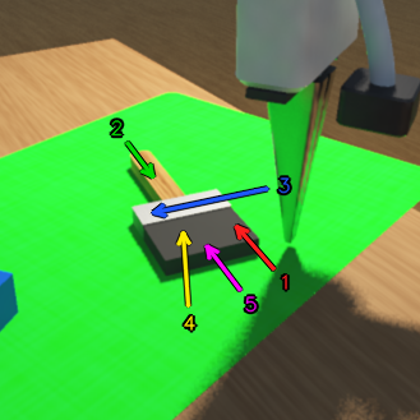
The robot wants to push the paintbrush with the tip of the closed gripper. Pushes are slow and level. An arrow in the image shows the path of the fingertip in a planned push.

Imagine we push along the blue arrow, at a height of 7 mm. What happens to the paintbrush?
It slides, and turns counterclockwise by about 20° (seen from above).
